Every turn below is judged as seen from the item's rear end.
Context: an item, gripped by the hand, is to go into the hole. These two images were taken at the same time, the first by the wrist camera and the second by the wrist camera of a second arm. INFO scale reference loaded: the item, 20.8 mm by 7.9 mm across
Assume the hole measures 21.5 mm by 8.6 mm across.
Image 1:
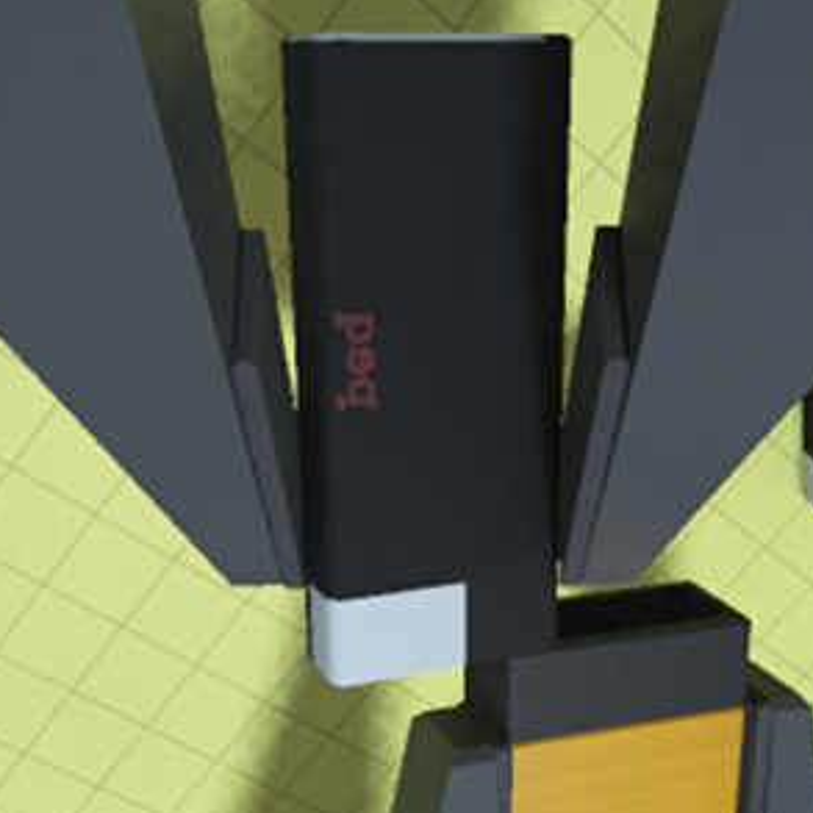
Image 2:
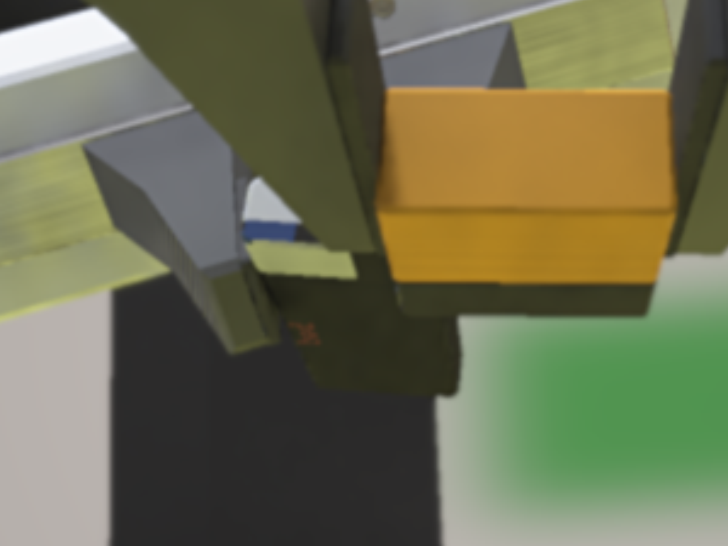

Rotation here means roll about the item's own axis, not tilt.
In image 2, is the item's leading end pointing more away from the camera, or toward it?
Toward
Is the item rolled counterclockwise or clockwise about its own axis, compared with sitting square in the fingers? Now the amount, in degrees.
Counterclockwise, 22.8 degrees
